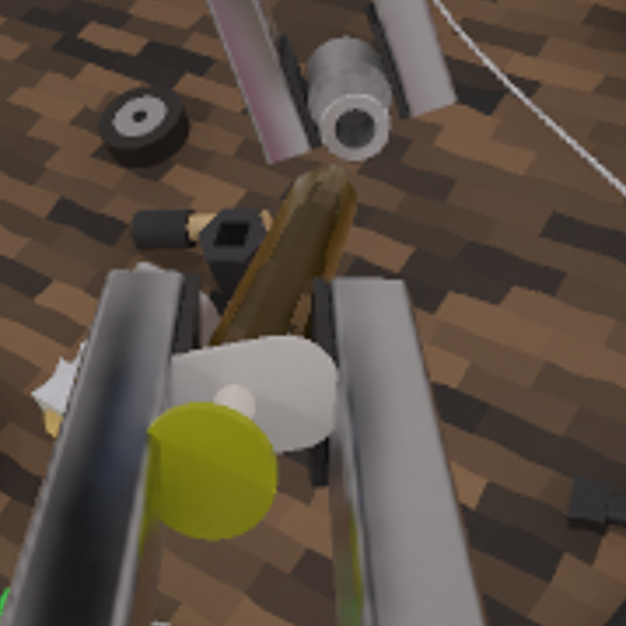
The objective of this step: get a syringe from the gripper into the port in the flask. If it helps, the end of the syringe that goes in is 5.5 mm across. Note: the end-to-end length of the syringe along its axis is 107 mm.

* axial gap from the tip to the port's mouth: 5.6 mm
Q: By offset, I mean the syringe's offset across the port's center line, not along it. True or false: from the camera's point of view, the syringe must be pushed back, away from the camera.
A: False
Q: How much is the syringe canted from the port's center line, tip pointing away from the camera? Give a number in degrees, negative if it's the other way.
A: 6.4
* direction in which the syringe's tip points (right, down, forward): [0.18, -0.29, 0.94]
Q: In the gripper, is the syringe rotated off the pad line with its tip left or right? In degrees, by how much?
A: right, 9.0°
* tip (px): x=333, y=177
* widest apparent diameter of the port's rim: 42 px
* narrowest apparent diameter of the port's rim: 39 px
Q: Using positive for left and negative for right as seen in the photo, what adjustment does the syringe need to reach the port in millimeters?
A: -5.1 mm
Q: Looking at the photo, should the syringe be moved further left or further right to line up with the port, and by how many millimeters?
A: Further right, 5.1 mm
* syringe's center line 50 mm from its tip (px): x=292, y=271
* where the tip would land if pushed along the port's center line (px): x=332, y=166
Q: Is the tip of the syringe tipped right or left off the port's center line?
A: right
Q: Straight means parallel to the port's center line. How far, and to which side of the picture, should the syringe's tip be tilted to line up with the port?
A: 7.8° to the left
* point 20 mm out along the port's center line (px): x=363, y=166
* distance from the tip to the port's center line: 8.0 mm
